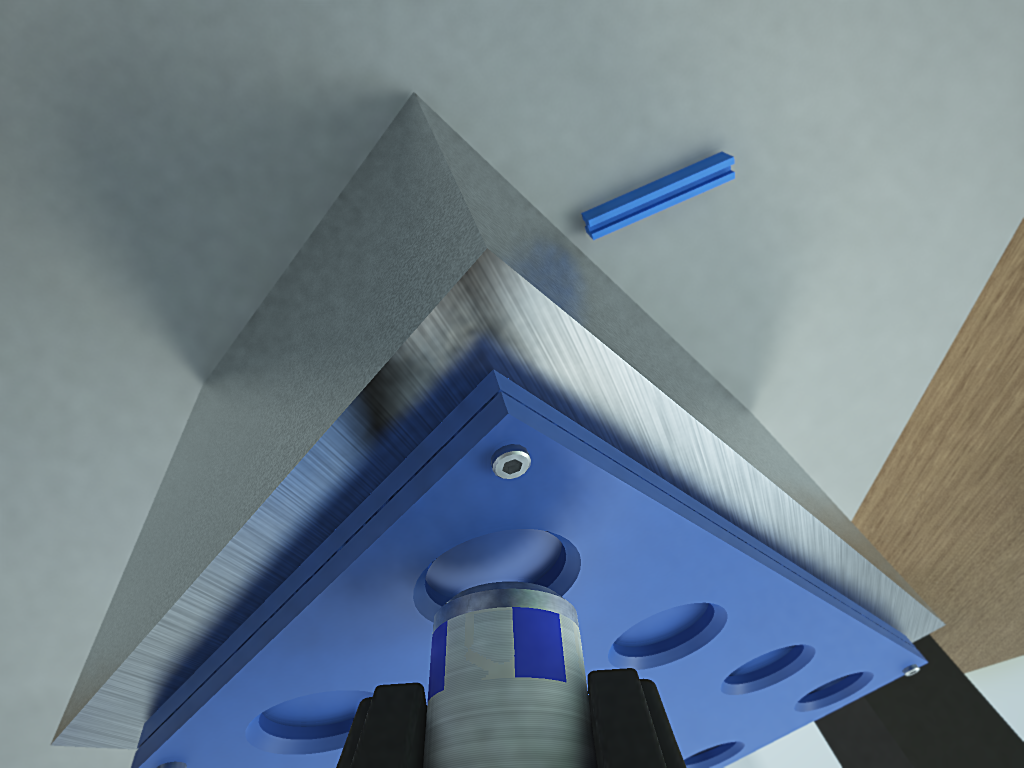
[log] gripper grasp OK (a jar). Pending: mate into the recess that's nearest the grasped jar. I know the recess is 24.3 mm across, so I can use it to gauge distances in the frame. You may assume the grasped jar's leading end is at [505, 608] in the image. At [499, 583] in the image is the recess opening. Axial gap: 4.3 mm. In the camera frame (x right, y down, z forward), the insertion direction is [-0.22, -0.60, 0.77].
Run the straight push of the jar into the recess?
Not yet. Swing the jar's rear end 11 degrees right and 5 degrees closer to the camera, pivoting on its leading end. Then push it straight in.
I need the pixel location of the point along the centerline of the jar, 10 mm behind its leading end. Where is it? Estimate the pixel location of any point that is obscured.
[507, 677]
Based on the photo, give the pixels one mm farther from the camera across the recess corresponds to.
3.2
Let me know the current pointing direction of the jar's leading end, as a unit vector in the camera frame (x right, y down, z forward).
[-0.04, -0.69, 0.73]
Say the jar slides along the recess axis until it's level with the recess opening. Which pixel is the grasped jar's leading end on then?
[499, 583]
